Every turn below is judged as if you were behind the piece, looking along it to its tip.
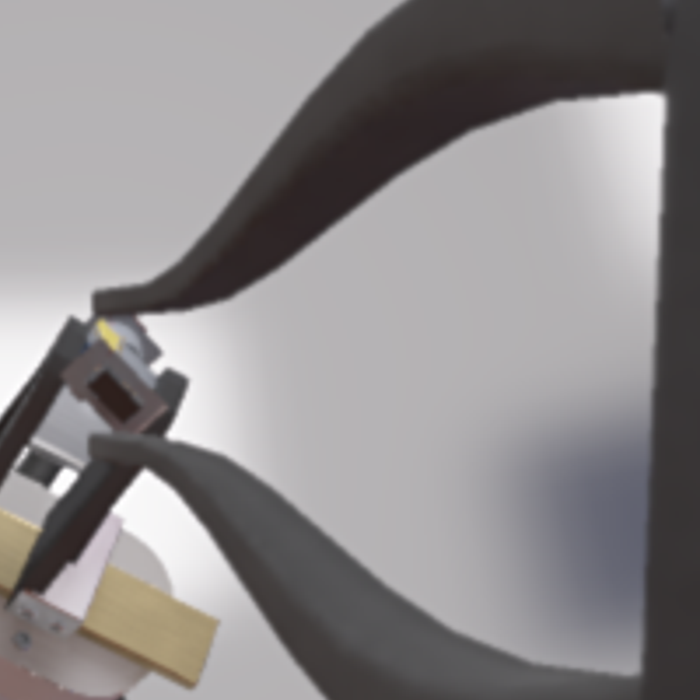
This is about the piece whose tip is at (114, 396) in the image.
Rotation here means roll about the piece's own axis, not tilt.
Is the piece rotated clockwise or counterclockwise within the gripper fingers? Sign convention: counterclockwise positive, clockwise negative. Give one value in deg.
19
